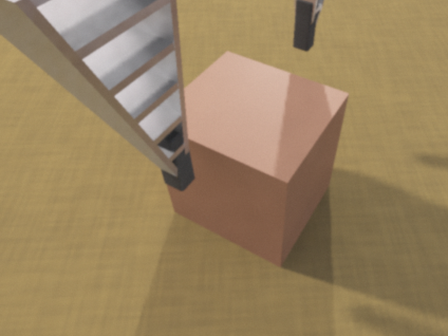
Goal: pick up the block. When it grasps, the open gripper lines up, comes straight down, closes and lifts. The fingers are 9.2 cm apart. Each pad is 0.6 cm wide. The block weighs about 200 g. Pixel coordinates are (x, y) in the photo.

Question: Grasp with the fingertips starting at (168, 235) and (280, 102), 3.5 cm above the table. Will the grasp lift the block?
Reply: Yes
